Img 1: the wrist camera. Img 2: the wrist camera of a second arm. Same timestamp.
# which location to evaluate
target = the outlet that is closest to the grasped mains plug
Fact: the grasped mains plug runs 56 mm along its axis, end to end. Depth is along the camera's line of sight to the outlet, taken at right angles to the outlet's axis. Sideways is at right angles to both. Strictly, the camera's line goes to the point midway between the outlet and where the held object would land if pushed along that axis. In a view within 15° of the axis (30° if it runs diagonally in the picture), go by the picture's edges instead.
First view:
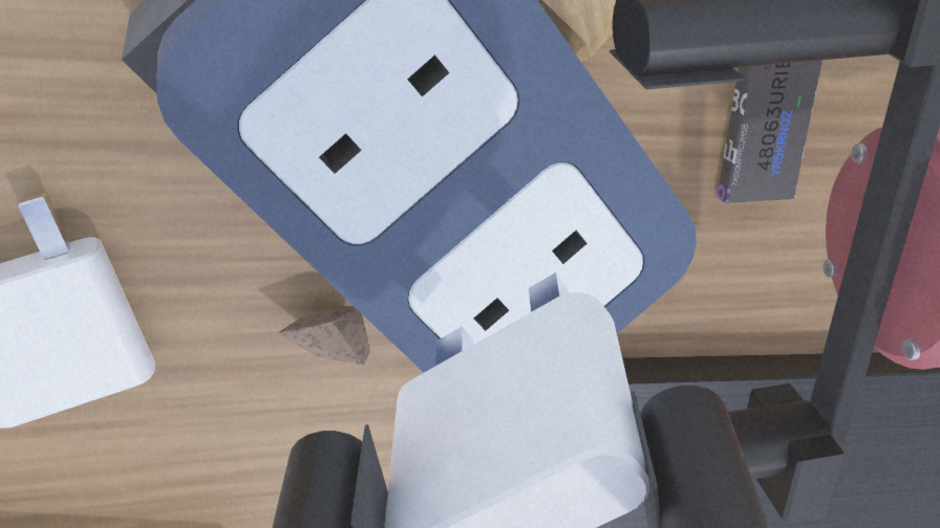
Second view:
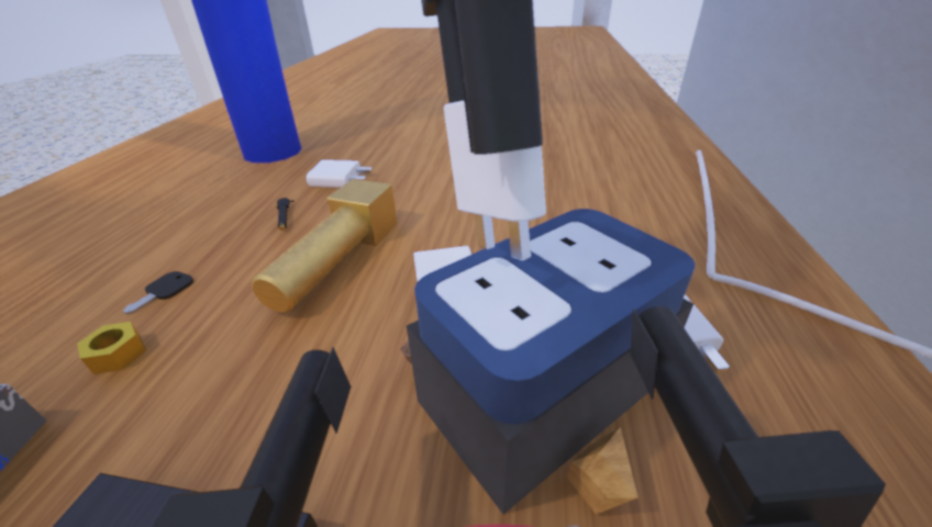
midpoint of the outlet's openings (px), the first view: (530,280)
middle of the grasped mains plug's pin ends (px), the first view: (500,312)
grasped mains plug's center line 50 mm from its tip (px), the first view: (509,500)
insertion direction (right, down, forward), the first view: [-0.29, -0.40, 0.87]
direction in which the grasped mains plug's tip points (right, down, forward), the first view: [0.00, -0.52, 0.85]
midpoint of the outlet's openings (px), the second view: (501,297)
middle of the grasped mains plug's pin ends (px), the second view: (502,252)
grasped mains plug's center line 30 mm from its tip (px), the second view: (494,174)
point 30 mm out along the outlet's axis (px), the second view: (503,230)
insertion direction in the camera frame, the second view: [0.02, 0.81, 0.59]
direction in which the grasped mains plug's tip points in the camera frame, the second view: [0.13, 0.94, 0.33]
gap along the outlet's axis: 13.3 mm
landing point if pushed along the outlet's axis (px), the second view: (501,279)
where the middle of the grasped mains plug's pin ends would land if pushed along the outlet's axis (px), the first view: (480,284)
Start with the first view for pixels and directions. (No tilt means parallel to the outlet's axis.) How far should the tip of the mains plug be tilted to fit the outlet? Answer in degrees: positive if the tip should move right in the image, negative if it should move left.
-18°
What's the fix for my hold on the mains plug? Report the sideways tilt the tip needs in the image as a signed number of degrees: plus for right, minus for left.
-18°
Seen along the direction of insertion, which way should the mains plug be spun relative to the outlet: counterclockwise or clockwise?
It should be spun counterclockwise.
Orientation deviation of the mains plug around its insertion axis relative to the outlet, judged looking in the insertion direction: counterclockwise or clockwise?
clockwise
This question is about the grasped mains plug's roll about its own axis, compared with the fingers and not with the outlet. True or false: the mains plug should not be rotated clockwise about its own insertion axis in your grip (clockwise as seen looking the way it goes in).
False
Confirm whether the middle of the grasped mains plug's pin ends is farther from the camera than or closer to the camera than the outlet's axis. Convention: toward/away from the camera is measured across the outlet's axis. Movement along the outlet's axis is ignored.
closer
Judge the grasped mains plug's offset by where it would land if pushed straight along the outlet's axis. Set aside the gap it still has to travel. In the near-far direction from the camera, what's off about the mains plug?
It's too near the camera.
